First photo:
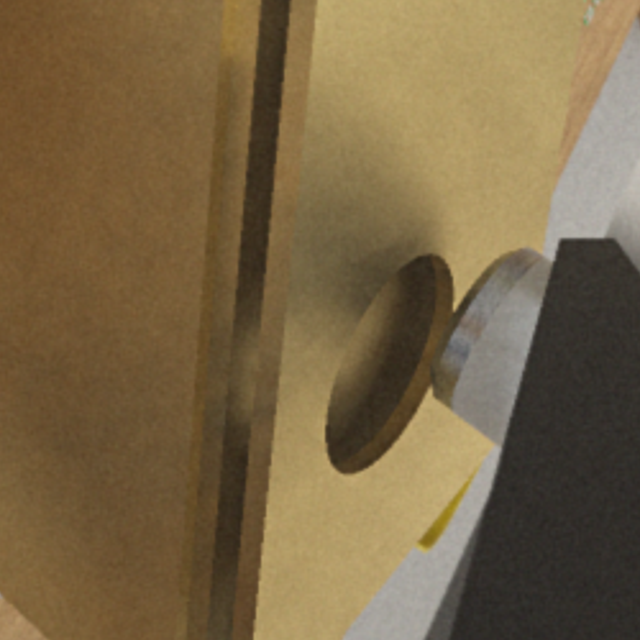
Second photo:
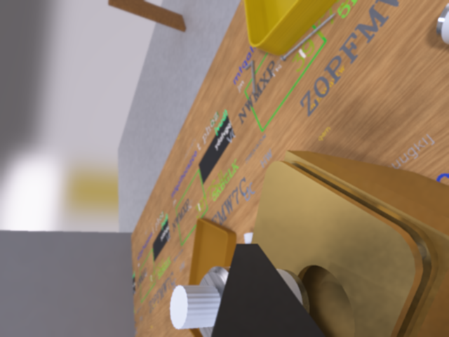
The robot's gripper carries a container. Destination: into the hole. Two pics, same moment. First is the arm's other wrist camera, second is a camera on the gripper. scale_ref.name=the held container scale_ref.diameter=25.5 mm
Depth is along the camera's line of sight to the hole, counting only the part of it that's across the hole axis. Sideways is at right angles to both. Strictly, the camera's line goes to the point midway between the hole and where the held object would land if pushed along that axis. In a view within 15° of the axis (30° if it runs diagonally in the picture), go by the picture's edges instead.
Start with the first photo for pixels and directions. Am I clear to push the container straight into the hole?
Not yet. Swing the container's rear end 12° toward the top of the picture and 7° nearer to the camera, pivoting on its leading end. Move the container 10.1 mm toward the bottom of the picture and 5.3 mm nearer to the camera. Then slide it straight in.
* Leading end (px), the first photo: [475, 314]
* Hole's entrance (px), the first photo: [397, 360]
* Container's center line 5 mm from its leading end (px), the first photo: [502, 332]
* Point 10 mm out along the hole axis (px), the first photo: [456, 386]
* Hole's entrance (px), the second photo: [320, 308]
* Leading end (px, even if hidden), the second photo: [288, 302]
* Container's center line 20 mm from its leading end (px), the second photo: [248, 304]
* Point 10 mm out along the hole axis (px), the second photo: [299, 313]
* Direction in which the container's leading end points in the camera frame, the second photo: [0.83, 0.20, 0.52]
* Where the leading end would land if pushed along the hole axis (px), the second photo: [301, 299]
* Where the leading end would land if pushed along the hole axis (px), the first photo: [438, 299]
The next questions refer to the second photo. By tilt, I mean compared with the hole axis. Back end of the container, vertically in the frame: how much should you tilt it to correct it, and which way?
7°, down
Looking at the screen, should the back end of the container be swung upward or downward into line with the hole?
downward
